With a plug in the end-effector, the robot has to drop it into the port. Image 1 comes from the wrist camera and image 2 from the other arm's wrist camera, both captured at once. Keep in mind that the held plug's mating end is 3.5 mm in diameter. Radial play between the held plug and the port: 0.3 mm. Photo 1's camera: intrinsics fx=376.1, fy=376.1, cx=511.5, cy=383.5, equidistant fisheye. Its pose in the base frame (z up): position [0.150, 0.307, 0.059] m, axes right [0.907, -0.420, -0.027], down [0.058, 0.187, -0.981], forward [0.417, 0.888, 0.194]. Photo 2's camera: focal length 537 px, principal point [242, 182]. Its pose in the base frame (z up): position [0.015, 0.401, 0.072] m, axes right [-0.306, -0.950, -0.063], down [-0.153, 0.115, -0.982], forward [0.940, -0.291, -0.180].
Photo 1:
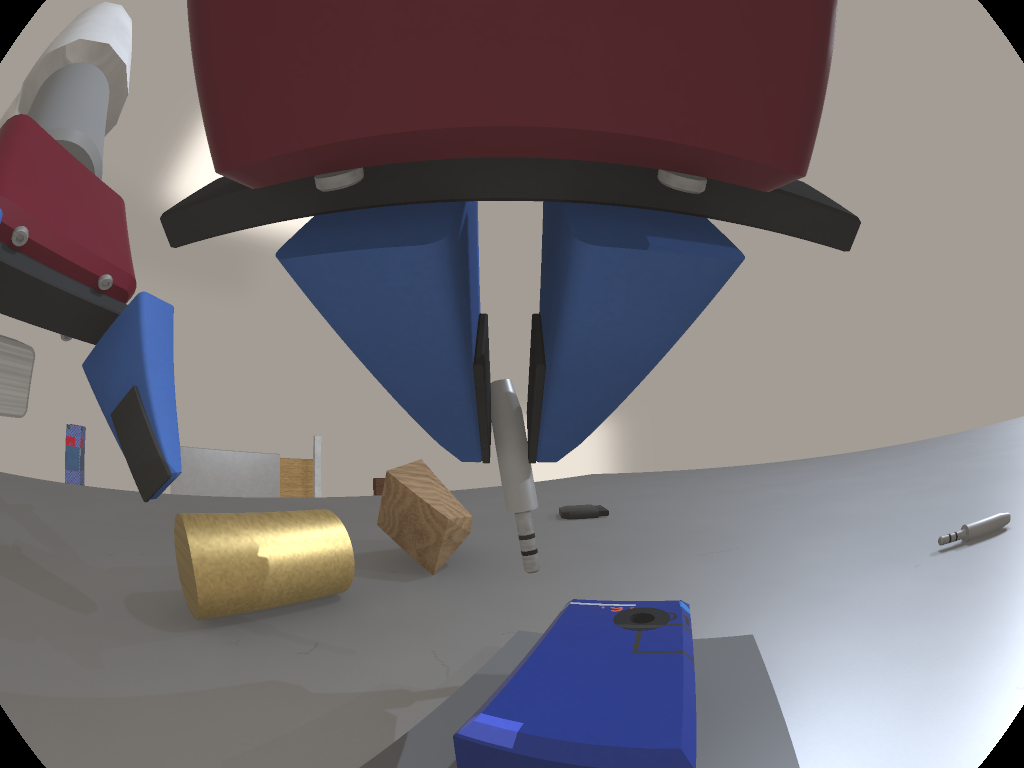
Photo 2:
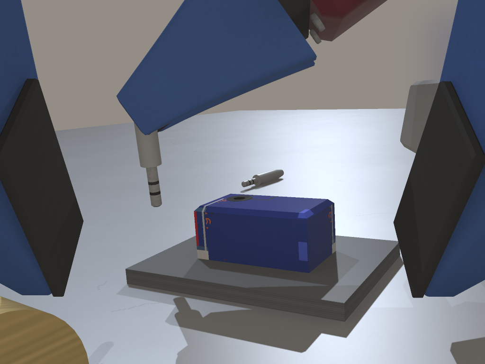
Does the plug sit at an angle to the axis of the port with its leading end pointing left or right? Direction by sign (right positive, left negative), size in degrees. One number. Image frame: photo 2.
2

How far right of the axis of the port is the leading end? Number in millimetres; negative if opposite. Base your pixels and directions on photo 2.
-27.9

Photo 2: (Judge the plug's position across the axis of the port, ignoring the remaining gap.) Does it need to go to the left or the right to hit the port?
right

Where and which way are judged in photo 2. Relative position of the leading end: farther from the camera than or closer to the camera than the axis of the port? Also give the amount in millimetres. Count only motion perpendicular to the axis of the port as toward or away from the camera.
10.0 mm closer

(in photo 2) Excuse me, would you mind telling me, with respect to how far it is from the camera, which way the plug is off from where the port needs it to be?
Too near the camera

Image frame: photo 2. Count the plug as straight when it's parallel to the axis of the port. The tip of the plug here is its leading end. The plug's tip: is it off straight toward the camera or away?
Away, by 8°.

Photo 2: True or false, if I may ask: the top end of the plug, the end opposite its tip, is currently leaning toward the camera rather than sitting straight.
True
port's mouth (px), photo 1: [641, 618]
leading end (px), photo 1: [532, 571]
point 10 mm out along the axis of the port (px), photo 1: [643, 560]
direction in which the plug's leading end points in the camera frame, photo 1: [0.16, 0.97, -0.19]
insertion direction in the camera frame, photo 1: [0.03, 0.98, -0.19]
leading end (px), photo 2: [156, 205]
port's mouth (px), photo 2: [239, 198]
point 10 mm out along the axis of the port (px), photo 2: [237, 170]
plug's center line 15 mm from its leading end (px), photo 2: [150, 161]
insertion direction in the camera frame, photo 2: [0.06, 0.98, 0.18]
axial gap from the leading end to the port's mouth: 2.0 mm
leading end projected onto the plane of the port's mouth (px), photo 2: [157, 211]
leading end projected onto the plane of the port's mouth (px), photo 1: [532, 579]
